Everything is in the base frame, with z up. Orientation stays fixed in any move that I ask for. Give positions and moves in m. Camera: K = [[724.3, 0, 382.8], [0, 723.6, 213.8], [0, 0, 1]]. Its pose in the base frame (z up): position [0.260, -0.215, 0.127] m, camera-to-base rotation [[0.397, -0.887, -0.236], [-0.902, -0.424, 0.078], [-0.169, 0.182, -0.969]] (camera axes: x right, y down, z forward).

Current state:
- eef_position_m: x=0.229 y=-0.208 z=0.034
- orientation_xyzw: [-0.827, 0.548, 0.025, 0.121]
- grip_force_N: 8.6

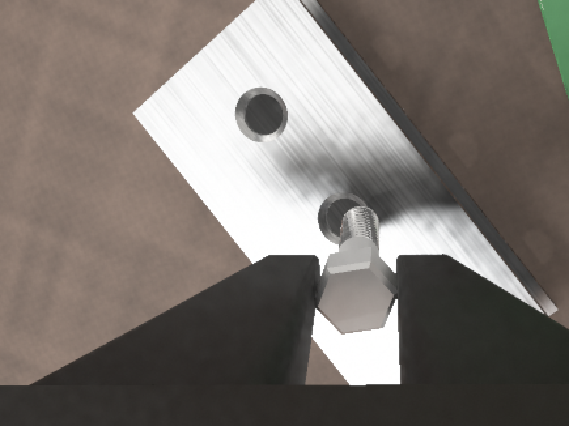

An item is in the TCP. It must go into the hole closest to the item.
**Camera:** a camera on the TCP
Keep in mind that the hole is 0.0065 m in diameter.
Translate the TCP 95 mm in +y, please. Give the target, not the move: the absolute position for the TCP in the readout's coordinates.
x=0.229 y=-0.113 z=0.034
